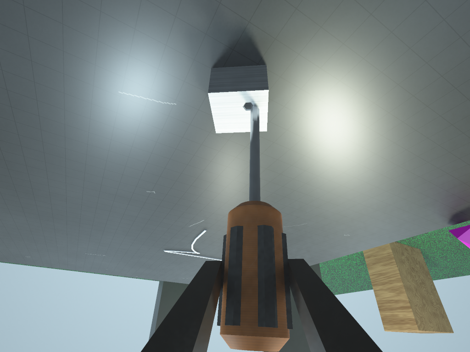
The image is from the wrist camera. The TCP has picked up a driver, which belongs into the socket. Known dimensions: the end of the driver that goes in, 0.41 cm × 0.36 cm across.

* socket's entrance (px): (248, 106)
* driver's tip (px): (254, 108)
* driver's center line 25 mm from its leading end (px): (254, 149)
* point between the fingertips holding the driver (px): (254, 267)
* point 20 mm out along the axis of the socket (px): (248, 137)
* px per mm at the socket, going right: 2.1
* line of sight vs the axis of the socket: 40.1°
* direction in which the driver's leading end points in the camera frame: [0.05, -0.84, 0.55]
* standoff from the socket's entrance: 0.2 mm
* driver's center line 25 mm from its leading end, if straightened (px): (256, 149)
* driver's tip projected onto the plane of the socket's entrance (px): (254, 108)

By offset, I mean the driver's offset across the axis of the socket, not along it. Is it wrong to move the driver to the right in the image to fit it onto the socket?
Yes

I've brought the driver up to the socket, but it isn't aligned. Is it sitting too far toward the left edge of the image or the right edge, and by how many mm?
The right edge, 3.0 mm

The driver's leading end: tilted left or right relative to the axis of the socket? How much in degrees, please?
1.5° right

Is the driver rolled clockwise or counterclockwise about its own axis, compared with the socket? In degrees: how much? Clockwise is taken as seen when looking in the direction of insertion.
Unclear from this view: probably between 21.0° clockwise and 13.0° counterclockwise. I'd look again from closer, or from another side.

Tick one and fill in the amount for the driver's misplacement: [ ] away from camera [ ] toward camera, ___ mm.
Away from camera, 1.5 mm

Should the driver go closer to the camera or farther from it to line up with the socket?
Closer
